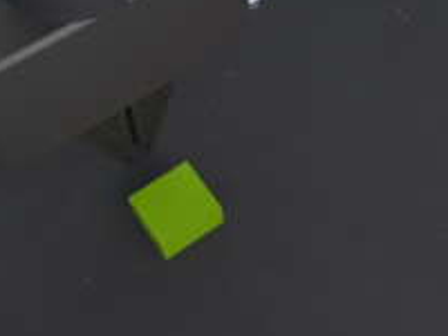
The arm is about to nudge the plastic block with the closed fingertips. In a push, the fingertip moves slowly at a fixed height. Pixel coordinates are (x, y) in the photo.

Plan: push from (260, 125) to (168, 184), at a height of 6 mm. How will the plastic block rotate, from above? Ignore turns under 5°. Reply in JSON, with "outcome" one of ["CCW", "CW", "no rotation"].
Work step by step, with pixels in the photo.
In the photo, it goes mostly left.
The center of mass is at (176, 209).
The push's line passes above the center of mass.
Pushing left, above the center of mass, turns it counterclockwise.
Answer: {"outcome": "CCW"}
